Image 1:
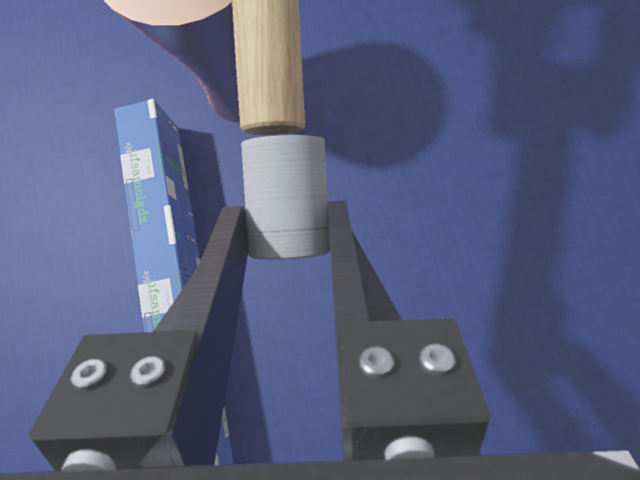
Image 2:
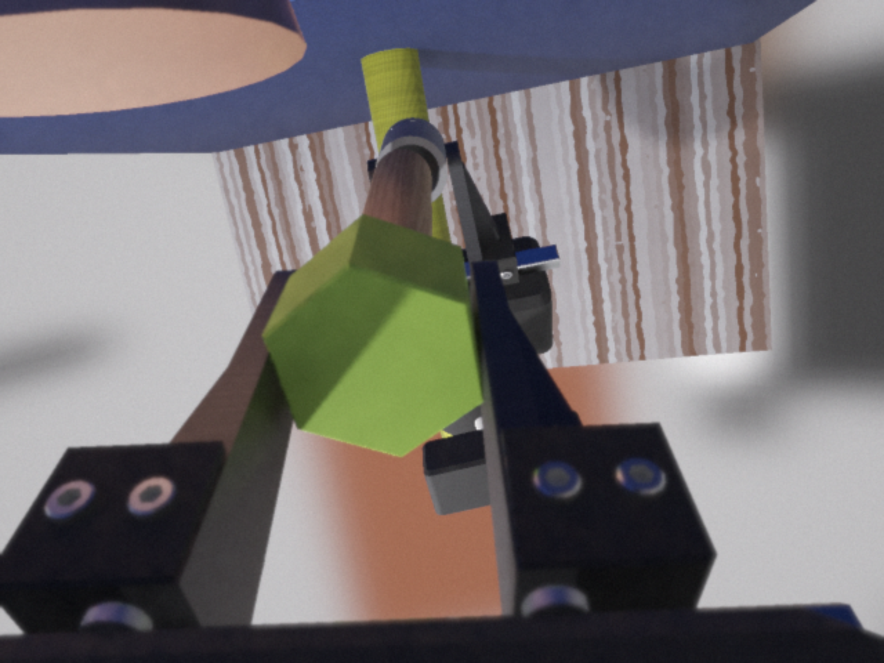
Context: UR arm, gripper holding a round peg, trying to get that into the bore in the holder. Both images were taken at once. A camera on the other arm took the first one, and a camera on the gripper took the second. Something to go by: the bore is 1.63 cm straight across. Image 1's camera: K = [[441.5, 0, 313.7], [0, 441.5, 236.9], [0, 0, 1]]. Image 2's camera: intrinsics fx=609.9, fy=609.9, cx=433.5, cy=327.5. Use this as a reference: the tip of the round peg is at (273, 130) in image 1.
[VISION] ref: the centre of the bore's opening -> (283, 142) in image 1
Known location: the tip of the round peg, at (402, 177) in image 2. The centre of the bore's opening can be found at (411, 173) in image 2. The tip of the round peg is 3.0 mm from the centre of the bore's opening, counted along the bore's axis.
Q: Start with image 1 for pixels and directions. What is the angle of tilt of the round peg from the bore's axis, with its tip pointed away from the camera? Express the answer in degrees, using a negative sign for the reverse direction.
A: 0
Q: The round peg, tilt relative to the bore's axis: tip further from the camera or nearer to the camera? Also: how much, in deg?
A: 0°
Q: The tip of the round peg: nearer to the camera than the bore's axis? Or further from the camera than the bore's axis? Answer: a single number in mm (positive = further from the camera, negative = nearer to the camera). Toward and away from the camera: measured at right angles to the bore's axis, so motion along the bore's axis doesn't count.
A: 0.4
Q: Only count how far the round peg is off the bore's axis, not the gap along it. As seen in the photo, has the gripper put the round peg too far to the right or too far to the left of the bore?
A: It has put it too far to the left.
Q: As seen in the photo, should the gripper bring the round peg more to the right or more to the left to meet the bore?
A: It should bring it more to the right.
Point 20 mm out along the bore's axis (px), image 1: (278, 60)
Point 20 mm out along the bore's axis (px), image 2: (409, 194)
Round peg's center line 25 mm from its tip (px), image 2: (399, 205)
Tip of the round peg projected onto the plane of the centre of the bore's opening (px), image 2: (403, 174)
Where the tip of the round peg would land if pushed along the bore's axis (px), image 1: (273, 142)
